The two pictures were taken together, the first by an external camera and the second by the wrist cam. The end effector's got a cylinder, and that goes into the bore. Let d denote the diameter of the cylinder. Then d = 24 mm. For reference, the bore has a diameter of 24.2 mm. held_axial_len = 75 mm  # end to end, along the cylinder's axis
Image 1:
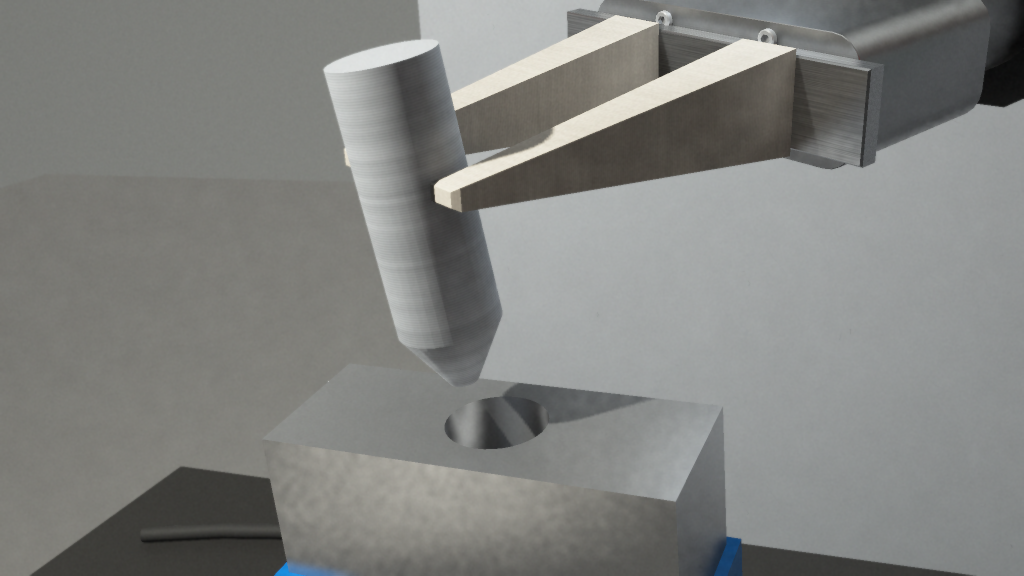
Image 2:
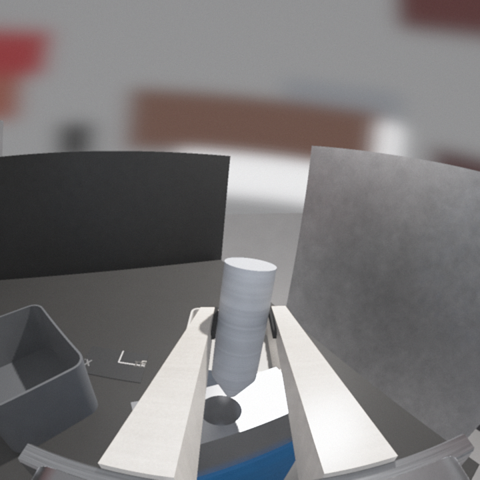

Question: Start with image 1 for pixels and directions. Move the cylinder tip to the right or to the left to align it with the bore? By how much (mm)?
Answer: right, 6.1 mm

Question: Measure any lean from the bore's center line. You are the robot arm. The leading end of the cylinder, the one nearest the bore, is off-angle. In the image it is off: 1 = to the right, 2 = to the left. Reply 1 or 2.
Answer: 1
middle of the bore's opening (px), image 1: [496, 421]
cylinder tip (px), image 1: [464, 379]
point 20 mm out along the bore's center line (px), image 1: [487, 343]
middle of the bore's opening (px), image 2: [220, 409]
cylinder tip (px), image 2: [230, 393]
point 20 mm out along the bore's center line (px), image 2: [221, 385]
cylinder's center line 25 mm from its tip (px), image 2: [236, 357]
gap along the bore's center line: 10.6 mm
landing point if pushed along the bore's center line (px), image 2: [230, 405]
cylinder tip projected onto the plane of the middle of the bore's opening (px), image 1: [469, 420]

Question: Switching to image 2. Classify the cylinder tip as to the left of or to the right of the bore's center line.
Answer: right

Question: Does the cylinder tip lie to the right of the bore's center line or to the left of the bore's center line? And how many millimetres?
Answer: right, 5.3 mm
